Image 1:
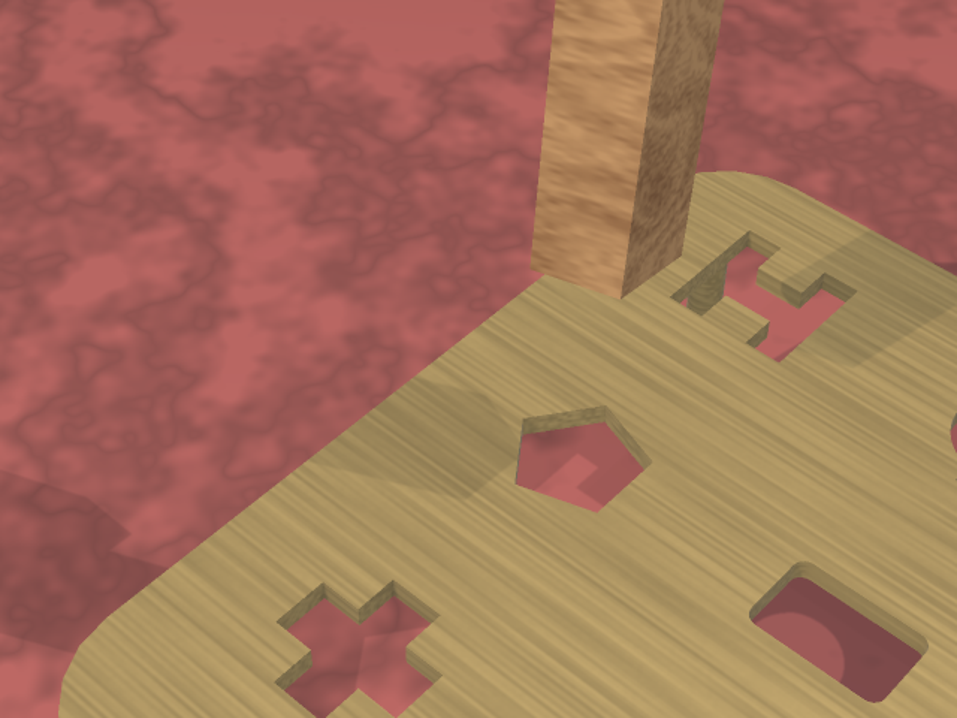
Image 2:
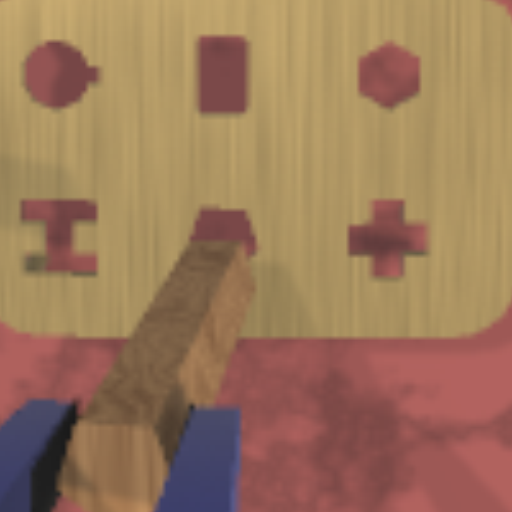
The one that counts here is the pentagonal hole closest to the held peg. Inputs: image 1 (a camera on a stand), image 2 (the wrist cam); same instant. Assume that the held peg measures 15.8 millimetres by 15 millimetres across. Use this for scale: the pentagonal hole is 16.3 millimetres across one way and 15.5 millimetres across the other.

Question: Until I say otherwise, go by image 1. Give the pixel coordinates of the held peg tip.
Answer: x=600, y=246
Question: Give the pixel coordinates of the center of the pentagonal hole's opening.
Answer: x=578, y=455
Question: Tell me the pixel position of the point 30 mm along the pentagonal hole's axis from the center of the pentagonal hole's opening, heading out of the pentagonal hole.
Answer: x=590, y=266
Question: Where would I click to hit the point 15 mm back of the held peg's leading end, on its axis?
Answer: x=615, y=125
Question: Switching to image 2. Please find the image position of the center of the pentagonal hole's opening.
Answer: x=222, y=239
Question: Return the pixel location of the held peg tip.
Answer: x=215, y=273
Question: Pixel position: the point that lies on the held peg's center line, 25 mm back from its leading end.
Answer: x=198, y=309
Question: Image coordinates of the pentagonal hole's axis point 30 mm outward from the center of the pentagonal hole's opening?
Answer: x=216, y=274
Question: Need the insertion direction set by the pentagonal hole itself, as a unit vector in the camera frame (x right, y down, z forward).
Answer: [-0.02, -0.09, 1.00]
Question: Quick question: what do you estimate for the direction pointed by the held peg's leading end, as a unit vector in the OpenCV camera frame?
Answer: [0.06, -0.10, 0.99]
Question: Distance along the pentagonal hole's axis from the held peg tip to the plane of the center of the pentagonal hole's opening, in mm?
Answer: 34 mm
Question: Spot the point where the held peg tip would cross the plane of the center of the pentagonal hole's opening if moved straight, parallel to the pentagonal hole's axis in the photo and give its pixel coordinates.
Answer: x=222, y=235
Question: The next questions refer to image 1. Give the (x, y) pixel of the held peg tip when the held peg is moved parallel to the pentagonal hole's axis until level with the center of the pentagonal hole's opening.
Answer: x=585, y=460
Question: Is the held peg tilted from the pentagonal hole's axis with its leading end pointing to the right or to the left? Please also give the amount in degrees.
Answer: 3° left
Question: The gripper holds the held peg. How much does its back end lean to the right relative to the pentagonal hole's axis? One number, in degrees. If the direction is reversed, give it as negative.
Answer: 3
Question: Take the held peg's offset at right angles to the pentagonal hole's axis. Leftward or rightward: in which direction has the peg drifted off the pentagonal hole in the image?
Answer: Rightward
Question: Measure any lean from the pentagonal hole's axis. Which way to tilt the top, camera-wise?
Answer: Toward the camera.
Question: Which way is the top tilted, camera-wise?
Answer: Away from the camera.
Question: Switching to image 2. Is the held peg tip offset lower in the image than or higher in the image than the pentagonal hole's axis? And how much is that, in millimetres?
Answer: 1 mm higher
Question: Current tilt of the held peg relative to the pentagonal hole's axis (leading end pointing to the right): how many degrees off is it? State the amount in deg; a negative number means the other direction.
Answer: 5
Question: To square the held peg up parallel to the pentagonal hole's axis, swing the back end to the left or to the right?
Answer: right
